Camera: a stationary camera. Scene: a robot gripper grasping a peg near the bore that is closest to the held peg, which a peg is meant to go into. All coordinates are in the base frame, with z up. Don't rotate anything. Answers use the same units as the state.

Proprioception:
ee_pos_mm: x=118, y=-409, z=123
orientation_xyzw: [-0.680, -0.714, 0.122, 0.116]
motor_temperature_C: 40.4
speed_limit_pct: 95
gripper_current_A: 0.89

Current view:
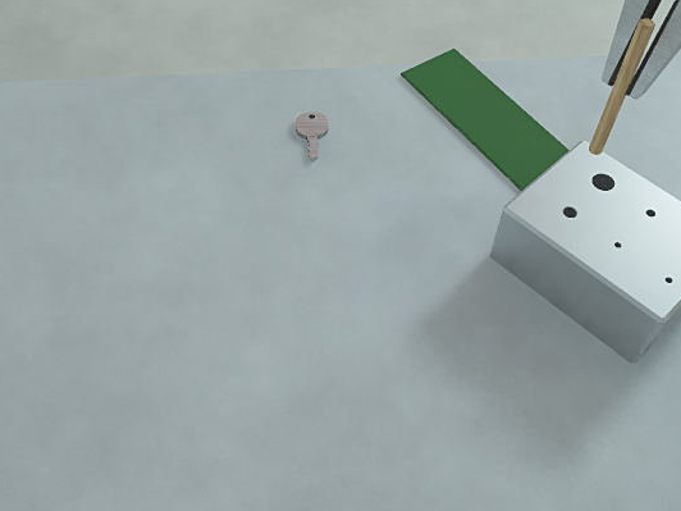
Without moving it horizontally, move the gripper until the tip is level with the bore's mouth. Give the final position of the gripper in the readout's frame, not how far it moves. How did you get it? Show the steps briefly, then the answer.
Now at x=118, y=-409, z=123
Move by x=0, y=0, z=-44
x: 118 + 0 = 118
y: -409 + 0 = -409
z: 123 - 44 = 79
Answer: x=118, y=-409, z=79
